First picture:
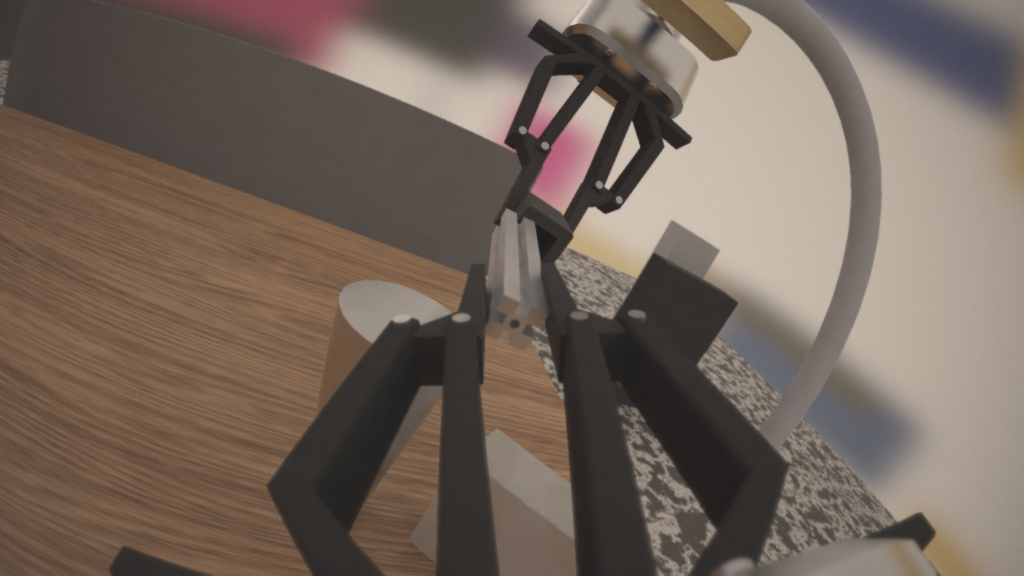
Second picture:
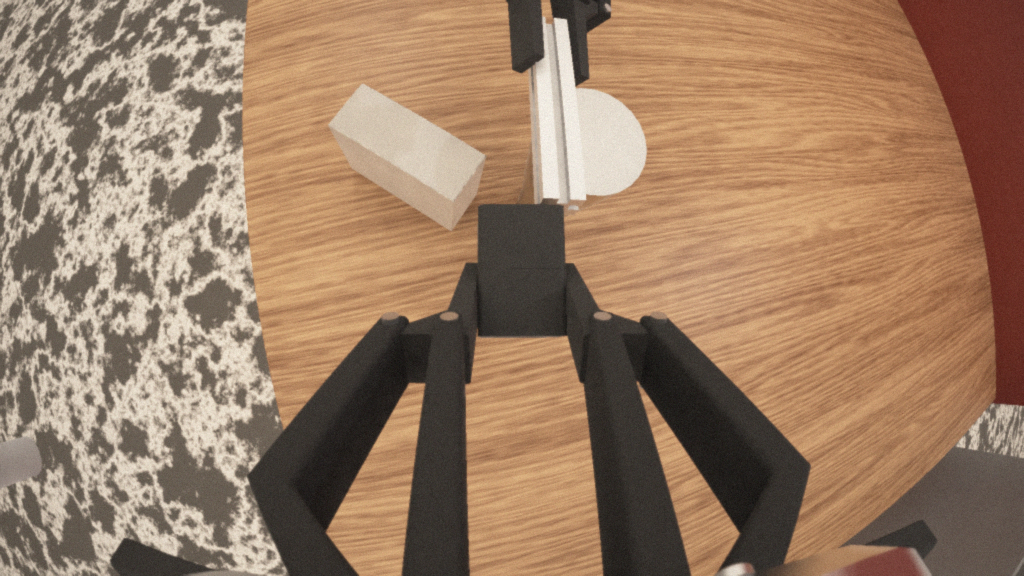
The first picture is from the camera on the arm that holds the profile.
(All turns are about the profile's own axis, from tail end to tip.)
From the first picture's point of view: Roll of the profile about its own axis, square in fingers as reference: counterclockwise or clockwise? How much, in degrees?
clockwise, 27 deg

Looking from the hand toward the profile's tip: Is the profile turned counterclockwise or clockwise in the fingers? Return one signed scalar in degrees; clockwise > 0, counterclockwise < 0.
27

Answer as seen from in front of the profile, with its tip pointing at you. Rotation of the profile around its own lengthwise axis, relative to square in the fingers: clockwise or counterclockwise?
counterclockwise
